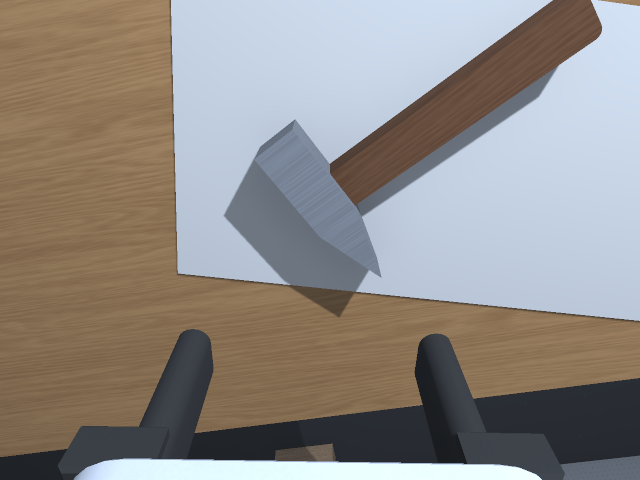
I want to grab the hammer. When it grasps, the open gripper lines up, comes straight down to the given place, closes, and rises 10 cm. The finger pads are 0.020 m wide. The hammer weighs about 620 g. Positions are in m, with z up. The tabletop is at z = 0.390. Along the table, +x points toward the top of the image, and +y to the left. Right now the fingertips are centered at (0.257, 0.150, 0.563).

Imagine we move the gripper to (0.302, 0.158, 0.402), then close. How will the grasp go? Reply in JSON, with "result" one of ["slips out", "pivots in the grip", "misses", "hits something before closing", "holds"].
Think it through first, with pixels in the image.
Open fingertips: (249, 111) and (357, 114)
Their height above the table: 0.012 m
Way in: clear.
The fingers overlap it by 0.017 m from their tips.
They meet a corner or a slope.
That's too steep for friction to hold.
Answer: {"result": "slips out"}
